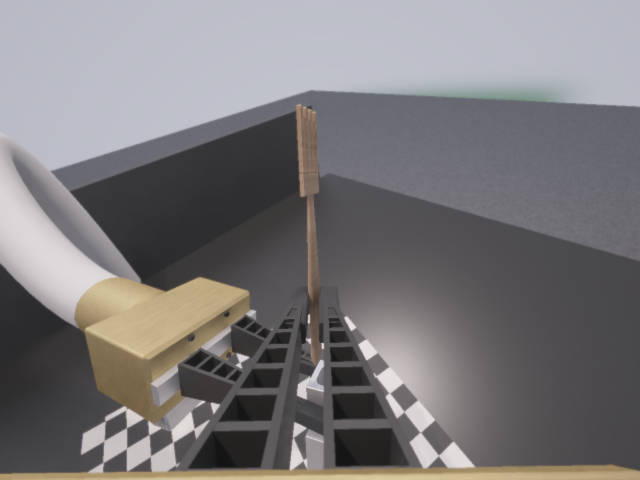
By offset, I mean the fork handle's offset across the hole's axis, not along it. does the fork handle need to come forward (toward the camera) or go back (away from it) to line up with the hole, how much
back, 8.0 mm
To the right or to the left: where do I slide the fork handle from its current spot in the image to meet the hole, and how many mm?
To the right, 5.3 mm
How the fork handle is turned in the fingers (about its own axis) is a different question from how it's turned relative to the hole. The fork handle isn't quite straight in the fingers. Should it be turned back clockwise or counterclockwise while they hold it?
It should be turned back counterclockwise, 20 degrees.
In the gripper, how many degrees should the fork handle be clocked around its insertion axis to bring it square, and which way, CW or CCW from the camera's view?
20° CCW
